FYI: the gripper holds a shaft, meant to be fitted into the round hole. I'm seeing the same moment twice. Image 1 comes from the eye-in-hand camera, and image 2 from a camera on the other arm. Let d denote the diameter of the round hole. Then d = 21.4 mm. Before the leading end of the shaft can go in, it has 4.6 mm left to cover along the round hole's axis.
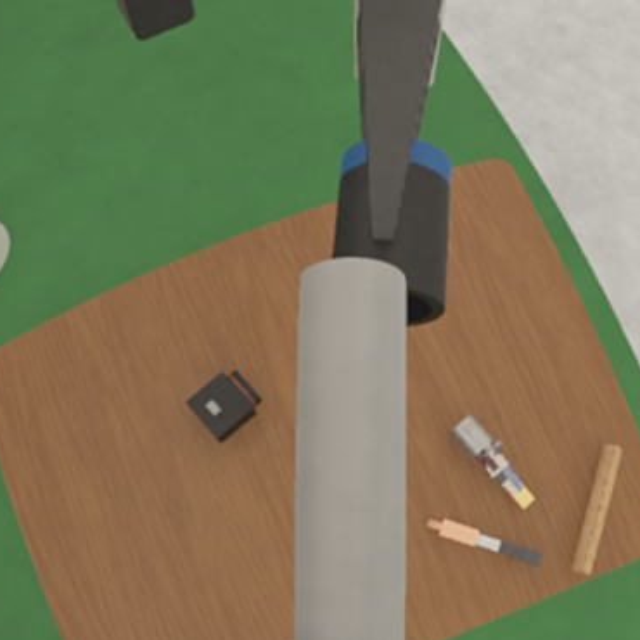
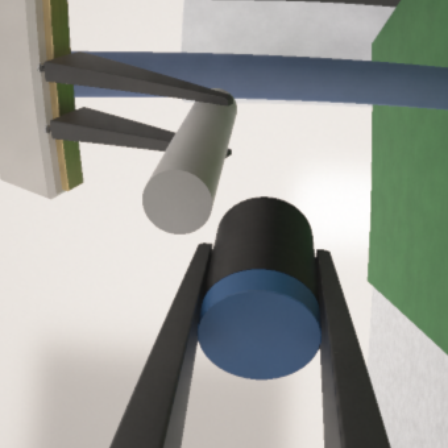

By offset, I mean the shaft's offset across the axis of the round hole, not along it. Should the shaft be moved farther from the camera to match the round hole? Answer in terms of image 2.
Yes

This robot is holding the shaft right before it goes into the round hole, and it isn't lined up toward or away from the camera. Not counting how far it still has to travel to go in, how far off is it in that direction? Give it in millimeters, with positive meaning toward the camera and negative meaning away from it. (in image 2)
+3.0 mm

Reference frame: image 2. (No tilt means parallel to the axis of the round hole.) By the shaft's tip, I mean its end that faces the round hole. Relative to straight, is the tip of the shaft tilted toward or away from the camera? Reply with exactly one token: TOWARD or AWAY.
TOWARD

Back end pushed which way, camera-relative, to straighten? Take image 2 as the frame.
Toward the camera.
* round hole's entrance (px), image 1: (386, 307)
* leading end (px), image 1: (352, 280)
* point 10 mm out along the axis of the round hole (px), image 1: (383, 346)
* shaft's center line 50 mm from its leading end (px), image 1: (350, 528)
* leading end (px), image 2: (176, 203)
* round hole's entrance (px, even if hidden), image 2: (264, 238)
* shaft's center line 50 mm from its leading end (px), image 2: (199, 146)
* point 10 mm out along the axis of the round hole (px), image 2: (265, 220)
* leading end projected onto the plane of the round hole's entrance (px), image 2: (173, 211)
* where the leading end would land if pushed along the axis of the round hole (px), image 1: (354, 259)

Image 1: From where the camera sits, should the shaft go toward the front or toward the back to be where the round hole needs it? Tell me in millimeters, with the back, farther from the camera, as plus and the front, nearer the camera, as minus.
+25.8 mm

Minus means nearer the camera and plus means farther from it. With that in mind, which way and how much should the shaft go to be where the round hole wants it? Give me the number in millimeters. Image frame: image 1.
+25.8 mm
